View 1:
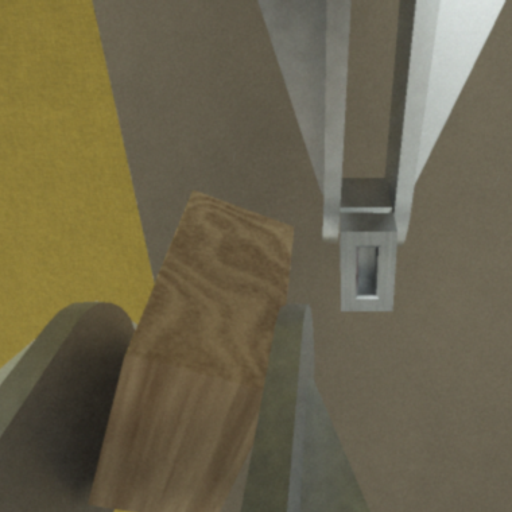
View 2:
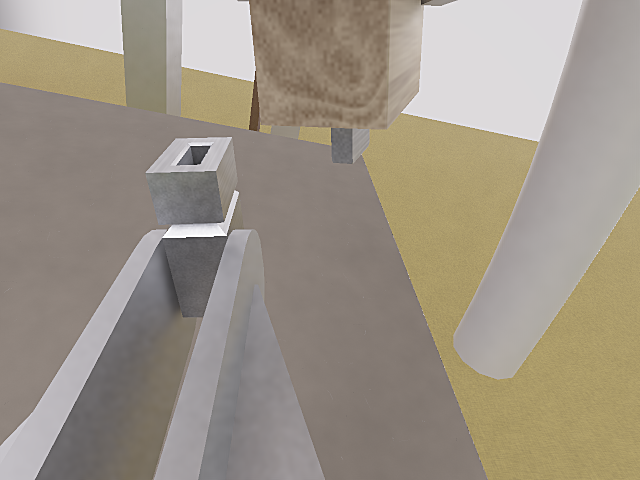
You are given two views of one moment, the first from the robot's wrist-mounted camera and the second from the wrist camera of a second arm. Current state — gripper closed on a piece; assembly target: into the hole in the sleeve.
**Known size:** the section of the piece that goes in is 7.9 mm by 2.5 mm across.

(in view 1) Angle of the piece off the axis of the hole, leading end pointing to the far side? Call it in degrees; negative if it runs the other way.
-2
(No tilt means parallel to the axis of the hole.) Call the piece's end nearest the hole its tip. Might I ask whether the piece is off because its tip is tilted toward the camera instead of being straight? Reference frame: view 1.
Yes
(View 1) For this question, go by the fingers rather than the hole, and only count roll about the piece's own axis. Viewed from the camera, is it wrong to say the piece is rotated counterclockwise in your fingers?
Yes
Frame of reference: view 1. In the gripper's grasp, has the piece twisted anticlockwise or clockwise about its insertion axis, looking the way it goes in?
Clockwise
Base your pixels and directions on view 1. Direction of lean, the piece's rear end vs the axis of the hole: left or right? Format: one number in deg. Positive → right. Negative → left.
+2
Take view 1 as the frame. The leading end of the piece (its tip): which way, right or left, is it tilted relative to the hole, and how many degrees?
Left, 2°
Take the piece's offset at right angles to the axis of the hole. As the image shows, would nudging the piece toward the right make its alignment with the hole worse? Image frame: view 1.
No
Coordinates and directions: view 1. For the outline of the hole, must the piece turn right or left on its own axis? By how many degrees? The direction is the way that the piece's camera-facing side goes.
23° left
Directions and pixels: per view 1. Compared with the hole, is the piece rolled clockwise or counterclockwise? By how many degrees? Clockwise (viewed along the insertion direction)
23° clockwise
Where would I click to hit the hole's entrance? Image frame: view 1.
(368, 273)
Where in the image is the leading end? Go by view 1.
(227, 256)
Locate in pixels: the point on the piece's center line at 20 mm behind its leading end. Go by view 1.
(203, 346)
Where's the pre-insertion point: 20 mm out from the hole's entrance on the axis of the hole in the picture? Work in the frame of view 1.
(376, 358)
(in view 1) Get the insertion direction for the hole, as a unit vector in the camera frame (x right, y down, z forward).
[-0.04, -0.57, 0.82]
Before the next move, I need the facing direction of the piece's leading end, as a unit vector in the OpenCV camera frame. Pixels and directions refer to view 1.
[-0.08, -0.60, 0.79]
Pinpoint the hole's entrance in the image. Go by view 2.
(193, 152)
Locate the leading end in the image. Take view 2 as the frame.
(351, 154)
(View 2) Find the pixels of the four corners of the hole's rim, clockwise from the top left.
(189, 143), (210, 142), (198, 163), (174, 164)
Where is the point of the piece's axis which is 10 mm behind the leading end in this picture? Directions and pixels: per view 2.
(351, 66)
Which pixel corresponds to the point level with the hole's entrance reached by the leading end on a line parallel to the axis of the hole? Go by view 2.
(351, 156)
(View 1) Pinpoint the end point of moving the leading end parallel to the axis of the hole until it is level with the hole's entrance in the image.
(227, 255)
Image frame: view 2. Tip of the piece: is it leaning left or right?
Right.
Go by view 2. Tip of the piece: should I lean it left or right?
Left.
